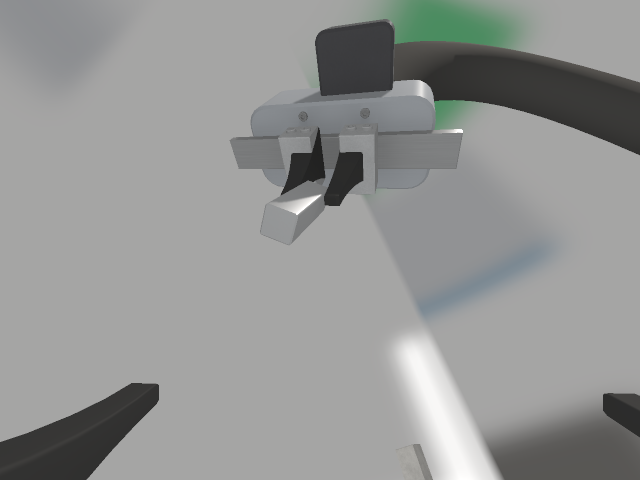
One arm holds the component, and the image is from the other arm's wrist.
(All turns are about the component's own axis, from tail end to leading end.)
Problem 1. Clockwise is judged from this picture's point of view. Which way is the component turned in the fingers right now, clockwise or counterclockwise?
Clockwise
